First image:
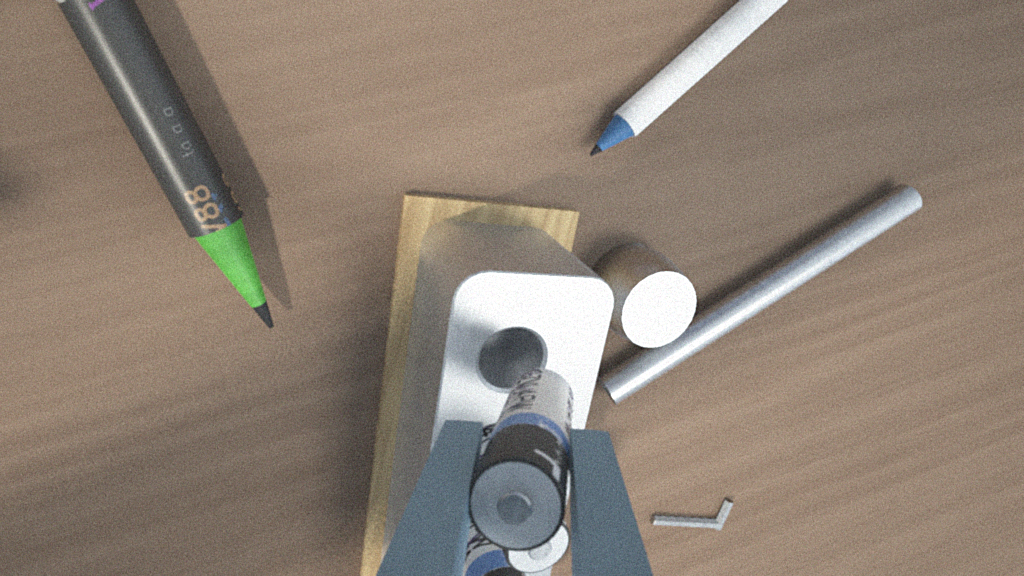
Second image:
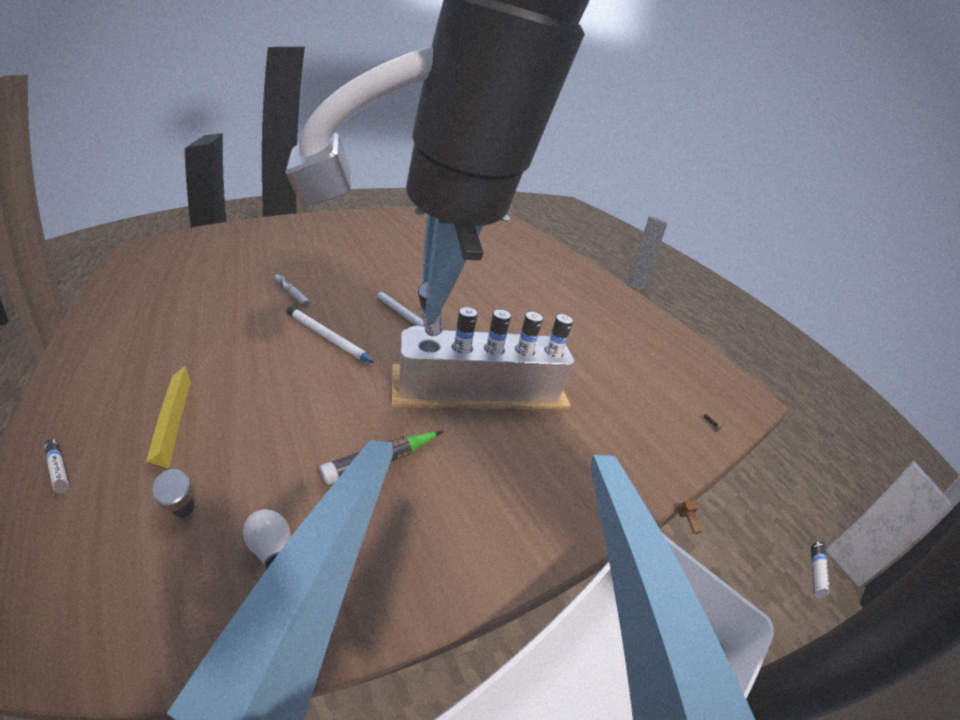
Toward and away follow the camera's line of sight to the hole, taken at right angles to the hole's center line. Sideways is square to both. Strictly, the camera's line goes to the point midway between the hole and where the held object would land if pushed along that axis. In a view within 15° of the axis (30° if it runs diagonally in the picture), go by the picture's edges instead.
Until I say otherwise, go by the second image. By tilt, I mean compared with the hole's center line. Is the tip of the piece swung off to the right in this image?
Yes.
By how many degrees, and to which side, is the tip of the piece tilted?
8° to the right
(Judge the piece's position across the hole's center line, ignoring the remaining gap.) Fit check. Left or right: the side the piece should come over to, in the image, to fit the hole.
Left
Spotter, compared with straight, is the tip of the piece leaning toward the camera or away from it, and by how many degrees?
Away from the camera, 28°
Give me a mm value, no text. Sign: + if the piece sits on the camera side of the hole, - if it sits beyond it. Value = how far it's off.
-2.9
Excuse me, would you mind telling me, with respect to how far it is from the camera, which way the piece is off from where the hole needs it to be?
Too far from the camera
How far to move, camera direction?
2.9 mm toward the camera.
